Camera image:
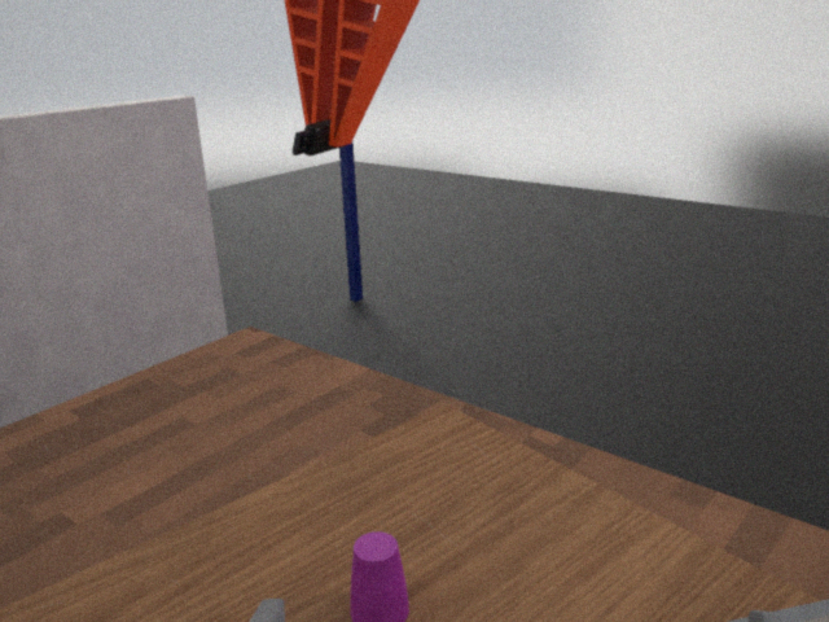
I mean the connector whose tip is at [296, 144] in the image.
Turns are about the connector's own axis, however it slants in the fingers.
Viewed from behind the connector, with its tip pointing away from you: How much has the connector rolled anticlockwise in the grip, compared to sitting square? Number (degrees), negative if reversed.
6

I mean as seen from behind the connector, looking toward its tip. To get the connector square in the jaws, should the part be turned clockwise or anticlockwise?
clockwise

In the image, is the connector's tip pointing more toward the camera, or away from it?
toward
